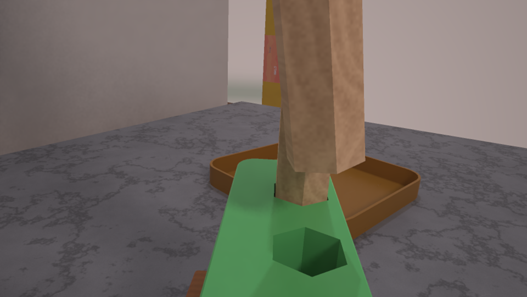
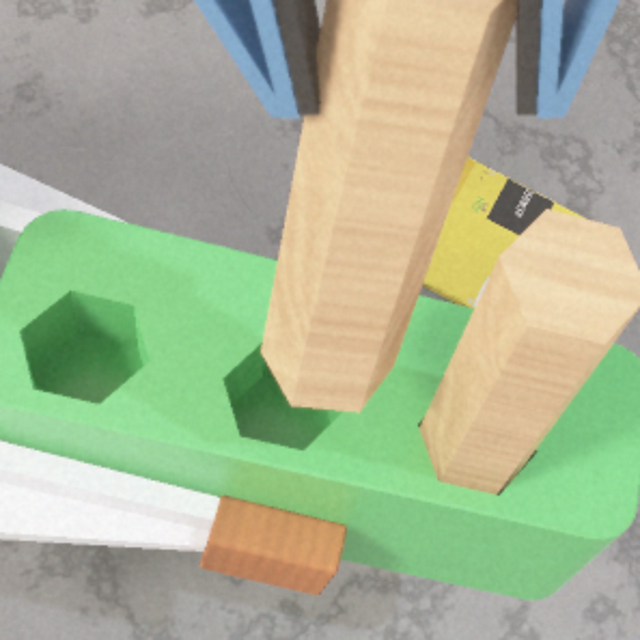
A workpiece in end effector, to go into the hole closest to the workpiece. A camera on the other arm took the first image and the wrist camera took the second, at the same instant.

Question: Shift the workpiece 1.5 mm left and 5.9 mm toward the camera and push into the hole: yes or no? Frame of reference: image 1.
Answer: No. Swing the workpiece's back end 9 degrees right, pivoting on its tip. Roll it 9 degrees clockwise, as seen from its back end. Then make that move, and push it straight in.

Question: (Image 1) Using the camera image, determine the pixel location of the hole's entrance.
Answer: [308, 249]

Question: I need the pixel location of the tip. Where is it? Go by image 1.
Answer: [324, 159]

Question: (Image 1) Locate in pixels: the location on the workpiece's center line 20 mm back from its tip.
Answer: [319, 78]

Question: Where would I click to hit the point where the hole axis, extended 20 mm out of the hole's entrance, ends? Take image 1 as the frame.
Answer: [315, 178]

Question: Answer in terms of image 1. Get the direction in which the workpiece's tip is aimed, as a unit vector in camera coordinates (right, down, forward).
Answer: [0.11, 0.94, 0.32]

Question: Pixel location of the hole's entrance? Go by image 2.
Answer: [285, 393]

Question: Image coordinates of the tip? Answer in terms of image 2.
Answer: [328, 359]

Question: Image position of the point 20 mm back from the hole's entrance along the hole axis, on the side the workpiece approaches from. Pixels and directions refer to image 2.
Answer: [294, 343]

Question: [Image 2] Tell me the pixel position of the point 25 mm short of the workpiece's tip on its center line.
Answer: [355, 258]

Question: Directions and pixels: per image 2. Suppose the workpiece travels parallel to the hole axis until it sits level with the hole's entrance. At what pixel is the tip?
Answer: [315, 414]

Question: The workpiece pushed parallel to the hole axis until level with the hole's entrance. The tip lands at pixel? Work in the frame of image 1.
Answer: [315, 237]
